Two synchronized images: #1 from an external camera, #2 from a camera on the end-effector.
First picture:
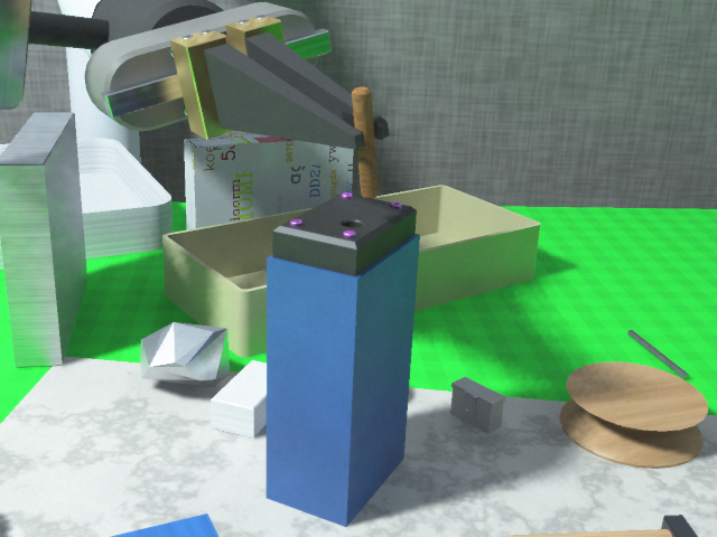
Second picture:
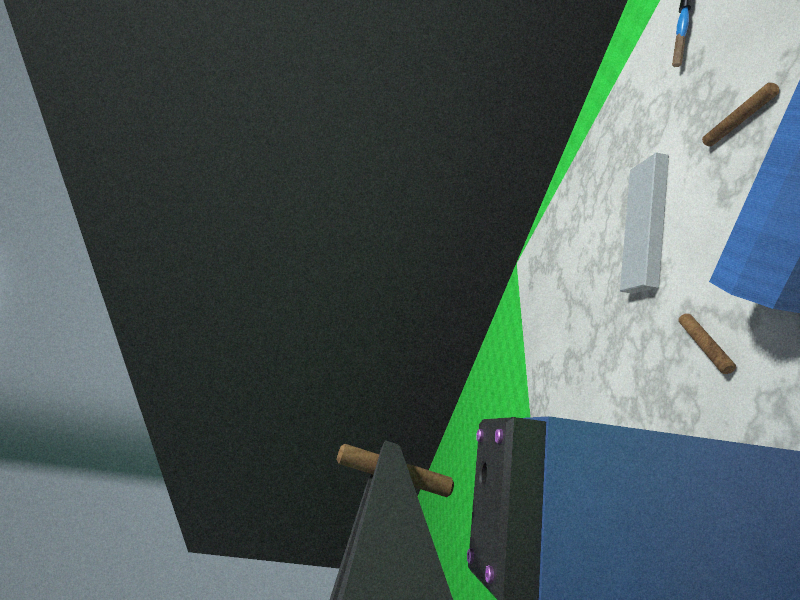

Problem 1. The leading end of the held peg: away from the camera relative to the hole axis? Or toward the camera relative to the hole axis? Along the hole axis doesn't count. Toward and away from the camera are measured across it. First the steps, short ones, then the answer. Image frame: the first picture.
The first picture: tip at (370, 196), hole at (352, 223)
The second picture: tip at (451, 488), hole at (483, 474)
Let g be the gap along the axis, d the offset away from the first picture's camera, and s the offset to the right in the first picture
s ≈ 5.6 mm
In the first picture it looks 9.2 mm out along the axis: 0.94 g + 0.33 d = 9.2
In the second picture it looks 5.3 mm across the axis (down is positive): 0.92 d + 0.39 s = 5.3
Solving: g = 8.6 mm, d = 3.4 mm
So: Away
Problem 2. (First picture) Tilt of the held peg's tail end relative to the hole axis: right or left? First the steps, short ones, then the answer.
Tip at (370, 196)
30 mm back along its center line: (362, 109)
If it were straight, that would be at (375, 105)
The difference has a component of 12.1 px left
At about 3.17 px/mm, that's 12.1 / 3.17 = 3.8 mm
Its tail end leans asin(3.8 / 30) = 7° that way, so its tip points right
So: Left
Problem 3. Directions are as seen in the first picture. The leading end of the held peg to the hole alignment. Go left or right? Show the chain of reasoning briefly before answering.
Tip at (370, 196), hole at (352, 223)
Gap along the axis ≈ 8.6 mm
Pushed straight in, it lands at (369, 220)
Its miss has a component of 16.9 px right
Scale that way ≈ 3.02 px/mm
Offset = 16.9 / 3.02 = 5.6 mm
So: Left
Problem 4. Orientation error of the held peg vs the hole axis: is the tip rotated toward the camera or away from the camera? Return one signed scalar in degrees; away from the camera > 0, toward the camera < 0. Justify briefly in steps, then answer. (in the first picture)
If it were straight, the held peg would be seen about 73° from end-on
It's seen about 65° from end-on
Its tail end leans 73 - 65 = 8° toward the camera, so its tip points away from the camera
So: 8
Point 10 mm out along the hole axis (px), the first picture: (353, 194)
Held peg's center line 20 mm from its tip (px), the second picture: (390, 469)
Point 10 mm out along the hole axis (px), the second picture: (451, 469)
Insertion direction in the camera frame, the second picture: [0.98, 0.15, 0.08]
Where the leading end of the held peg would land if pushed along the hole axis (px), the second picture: (478, 491)
